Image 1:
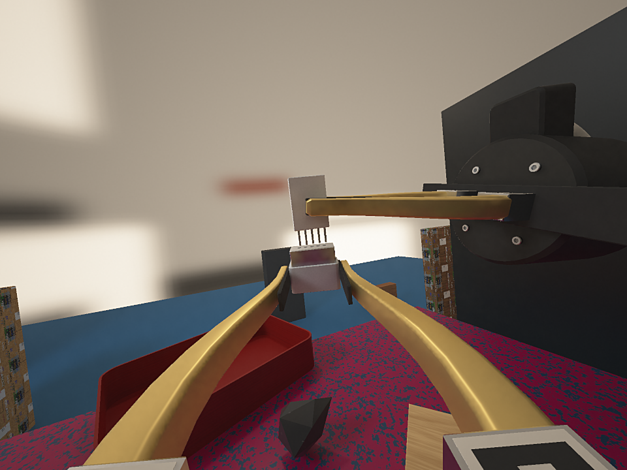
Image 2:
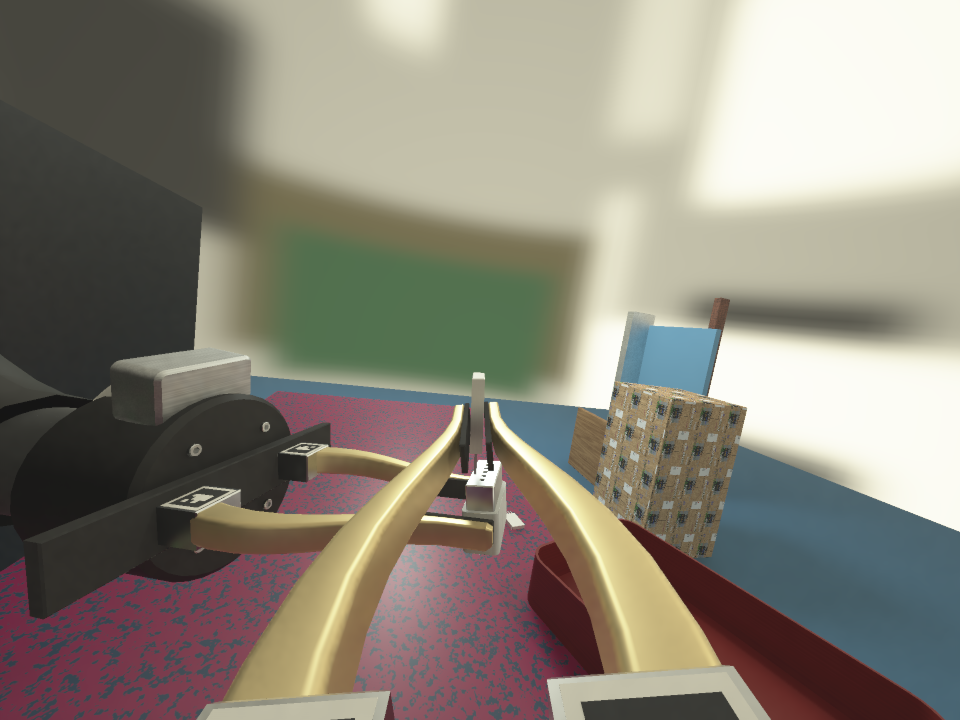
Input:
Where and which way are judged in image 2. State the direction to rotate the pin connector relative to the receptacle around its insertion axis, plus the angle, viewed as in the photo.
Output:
clockwise, 10°

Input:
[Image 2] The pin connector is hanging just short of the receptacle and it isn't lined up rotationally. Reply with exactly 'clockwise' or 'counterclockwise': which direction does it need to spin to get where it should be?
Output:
clockwise

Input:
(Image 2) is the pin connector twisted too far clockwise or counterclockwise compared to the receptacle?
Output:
counterclockwise

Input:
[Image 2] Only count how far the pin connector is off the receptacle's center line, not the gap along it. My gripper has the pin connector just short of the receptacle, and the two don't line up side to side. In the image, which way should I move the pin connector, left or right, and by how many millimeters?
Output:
Right, 3.7 mm

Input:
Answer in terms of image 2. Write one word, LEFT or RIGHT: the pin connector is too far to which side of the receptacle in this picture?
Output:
LEFT

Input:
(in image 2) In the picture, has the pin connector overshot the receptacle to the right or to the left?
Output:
It has overshot to the left.

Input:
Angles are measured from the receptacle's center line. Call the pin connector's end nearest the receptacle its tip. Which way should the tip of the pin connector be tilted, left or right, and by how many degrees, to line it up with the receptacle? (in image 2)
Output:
Right, 3 degrees

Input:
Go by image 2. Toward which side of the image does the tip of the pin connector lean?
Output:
Left

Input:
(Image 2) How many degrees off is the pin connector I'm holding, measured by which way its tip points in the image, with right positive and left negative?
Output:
-3°
